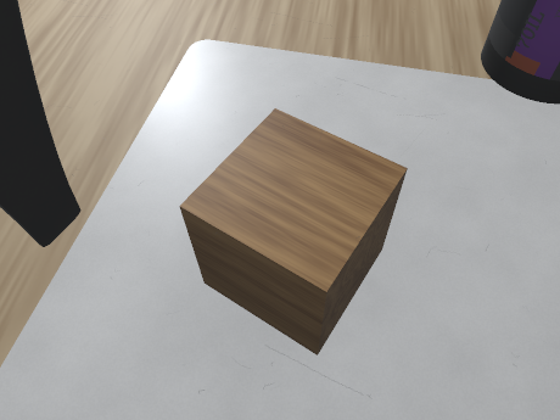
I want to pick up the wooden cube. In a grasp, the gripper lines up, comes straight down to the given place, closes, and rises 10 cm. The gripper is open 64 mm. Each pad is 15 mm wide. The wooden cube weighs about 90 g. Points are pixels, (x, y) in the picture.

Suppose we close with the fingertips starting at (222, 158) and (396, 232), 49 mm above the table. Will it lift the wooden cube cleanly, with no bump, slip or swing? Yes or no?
Yes
